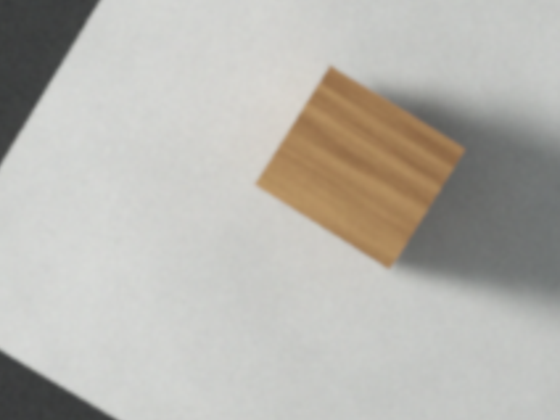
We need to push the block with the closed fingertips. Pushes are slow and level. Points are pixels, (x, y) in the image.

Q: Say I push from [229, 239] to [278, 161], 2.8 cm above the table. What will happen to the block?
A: It slides, and turns clockwise by about 15° (seen from above).
